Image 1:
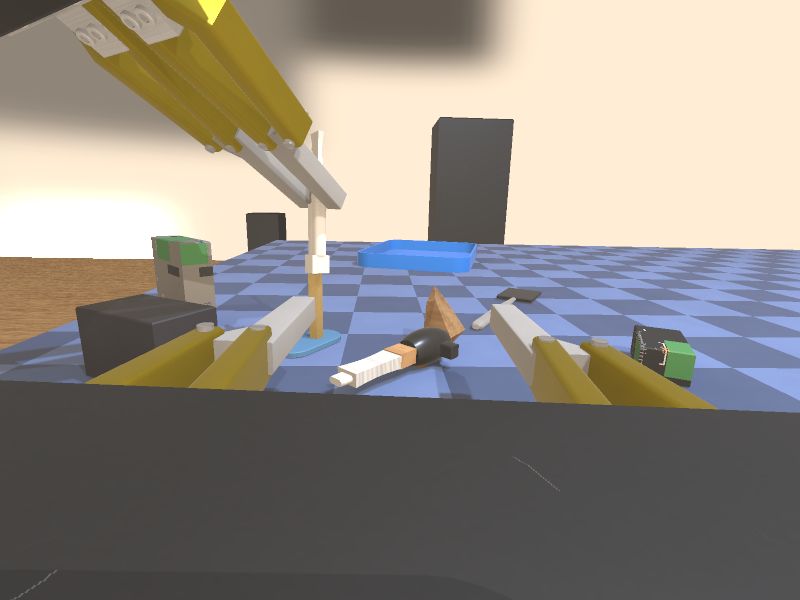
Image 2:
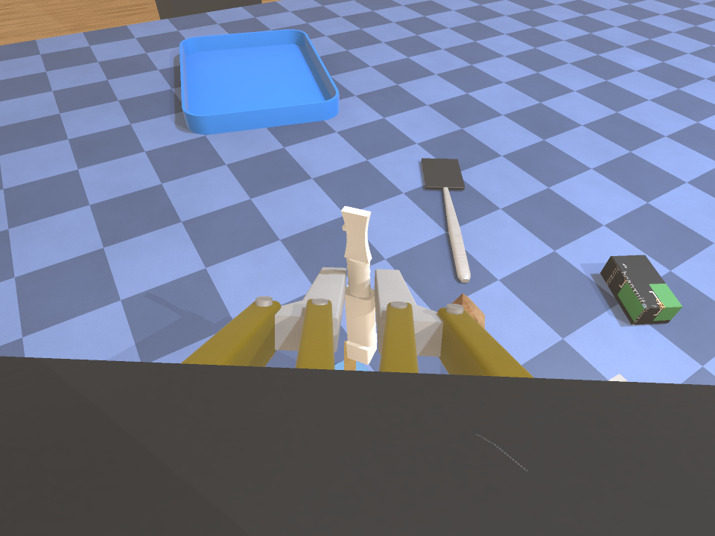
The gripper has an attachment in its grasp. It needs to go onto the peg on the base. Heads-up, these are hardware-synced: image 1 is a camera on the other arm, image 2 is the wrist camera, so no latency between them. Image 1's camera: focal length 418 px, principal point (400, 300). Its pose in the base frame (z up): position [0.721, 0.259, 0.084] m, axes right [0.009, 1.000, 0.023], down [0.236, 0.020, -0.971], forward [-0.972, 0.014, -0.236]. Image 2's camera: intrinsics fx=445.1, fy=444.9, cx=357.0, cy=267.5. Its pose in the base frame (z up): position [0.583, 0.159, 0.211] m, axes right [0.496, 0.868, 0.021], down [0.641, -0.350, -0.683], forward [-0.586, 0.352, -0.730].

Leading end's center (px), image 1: (317, 273)
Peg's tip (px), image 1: (315, 273)
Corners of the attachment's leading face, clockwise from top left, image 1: (304, 272), (321, 272), (329, 273), (312, 273)
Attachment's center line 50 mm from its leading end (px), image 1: (317, 179)
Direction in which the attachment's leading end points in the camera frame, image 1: [-0.02, 0.99, 0.12]
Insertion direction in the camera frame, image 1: [-0.02, 0.97, 0.24]
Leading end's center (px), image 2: (362, 353)
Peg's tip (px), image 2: (350, 346)
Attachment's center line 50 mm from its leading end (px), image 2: (358, 266)
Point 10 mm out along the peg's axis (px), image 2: (350, 333)
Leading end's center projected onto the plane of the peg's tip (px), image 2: (362, 354)
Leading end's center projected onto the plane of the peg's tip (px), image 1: (317, 275)
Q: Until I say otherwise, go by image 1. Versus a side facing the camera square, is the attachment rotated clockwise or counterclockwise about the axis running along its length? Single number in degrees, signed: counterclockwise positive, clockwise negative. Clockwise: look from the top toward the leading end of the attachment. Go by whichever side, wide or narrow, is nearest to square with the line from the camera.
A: 25.7
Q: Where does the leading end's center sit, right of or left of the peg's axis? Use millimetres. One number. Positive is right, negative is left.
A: 1.2
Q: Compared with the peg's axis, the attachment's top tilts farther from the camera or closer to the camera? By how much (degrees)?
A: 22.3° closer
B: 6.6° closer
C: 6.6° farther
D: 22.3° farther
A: C
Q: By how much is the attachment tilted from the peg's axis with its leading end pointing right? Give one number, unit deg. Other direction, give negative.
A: -1.4
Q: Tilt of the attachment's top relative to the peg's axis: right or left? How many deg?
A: Right, 1.4°
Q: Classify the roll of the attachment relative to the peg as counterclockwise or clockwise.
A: Clockwise
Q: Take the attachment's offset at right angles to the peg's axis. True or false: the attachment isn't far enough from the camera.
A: True
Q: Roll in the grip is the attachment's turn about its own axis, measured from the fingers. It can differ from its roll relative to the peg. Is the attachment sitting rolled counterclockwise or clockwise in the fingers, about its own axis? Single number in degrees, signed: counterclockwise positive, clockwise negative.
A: -22.3
